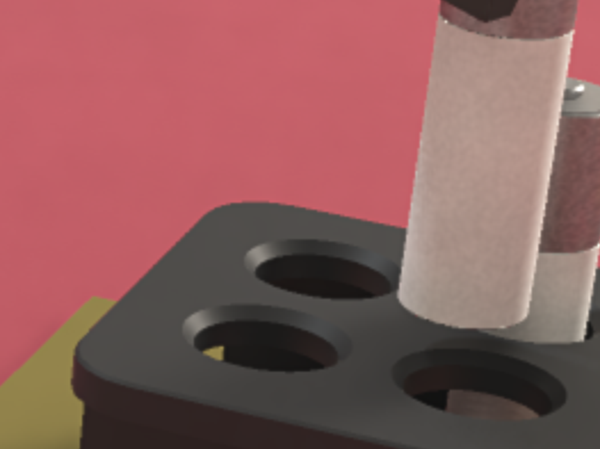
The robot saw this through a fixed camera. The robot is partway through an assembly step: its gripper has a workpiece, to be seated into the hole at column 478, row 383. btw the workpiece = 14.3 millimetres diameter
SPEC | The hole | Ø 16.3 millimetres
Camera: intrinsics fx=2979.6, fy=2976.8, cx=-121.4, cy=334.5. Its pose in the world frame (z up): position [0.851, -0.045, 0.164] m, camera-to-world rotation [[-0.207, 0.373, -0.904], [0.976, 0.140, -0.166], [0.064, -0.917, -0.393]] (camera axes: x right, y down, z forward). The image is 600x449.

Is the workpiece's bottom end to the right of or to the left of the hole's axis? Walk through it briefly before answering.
Tip at [462, 306], hole at [478, 383]
Gap along the axis ≈ 5.4 mm
Pushed straight in, it lands at [455, 351]
Its miss has a component of 28.0 px to the left
Scale that way ≈ 9.22 px/mm
Offset = 28.0 / 9.22 = 3.0 mm
Answer: left
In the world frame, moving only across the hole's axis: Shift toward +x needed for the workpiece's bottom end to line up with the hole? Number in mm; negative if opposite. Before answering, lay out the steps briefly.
Move to the right ≈ 3.0 mm, along [0.03, 1.00, 0.00]
Move away from the viewer ≈ -8.2 mm, along [-1.00, 0.03, 0.00]
x: 3.0 × 0.03 + -8.2 × -1.0 = 8.3 mm
Answer: 8.3
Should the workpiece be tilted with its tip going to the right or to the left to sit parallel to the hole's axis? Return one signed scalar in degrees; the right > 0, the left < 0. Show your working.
Tip at [462, 306]
30 mm back along its center line: [501, 49]
If it were straight, that would be at [501, 49]
The difference has a component of 0.0 px to the left
At about 9.5 px/mm, that's 0.0 / 9.5 = 0.0 mm
Its tail end leans asin(0.0 / 30) = 0° that way
Answer: 0
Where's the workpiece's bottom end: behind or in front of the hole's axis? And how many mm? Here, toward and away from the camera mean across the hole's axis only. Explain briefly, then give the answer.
Tip at [462, 306], hole at [478, 383]
Gap along the axis ≈ 5.4 mm
Pushed straight in, it lands at [455, 351]
Its miss has a component of 28.3 px away from the viewer
Scale that way ≈ 3.46 px/mm
Offset = 28.3 / 3.46 = 8.2 mm
Answer: behind, 8.2 mm
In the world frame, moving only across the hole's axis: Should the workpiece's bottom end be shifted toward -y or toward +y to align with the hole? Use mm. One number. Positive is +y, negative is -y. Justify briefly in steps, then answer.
Move to the right ≈ 3.0 mm, along [0.03, 1.00, 0.00]
Move away from the viewer ≈ -8.2 mm, along [-1.00, 0.03, 0.00]
y: 3.0 × 1.0 + -8.2 × 0.03 = 2.8 mm
Answer: 2.8
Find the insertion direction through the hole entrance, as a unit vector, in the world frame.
[0.00, 0.00, -1.00]
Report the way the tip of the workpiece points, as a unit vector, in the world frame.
[0.00, 0.00, -1.00]
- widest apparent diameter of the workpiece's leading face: 130 px
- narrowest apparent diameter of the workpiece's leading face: 47 px
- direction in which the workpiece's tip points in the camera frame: [-0.06, 0.92, 0.39]
